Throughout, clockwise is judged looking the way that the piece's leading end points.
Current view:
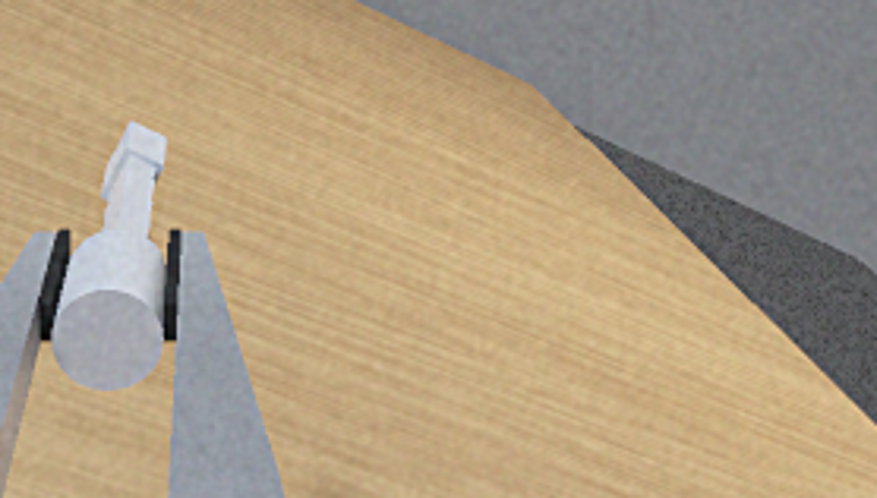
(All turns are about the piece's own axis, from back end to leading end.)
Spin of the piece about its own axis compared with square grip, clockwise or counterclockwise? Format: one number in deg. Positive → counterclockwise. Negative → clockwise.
-27
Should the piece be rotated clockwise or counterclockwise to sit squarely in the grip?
counterclockwise
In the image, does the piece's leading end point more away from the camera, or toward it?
away
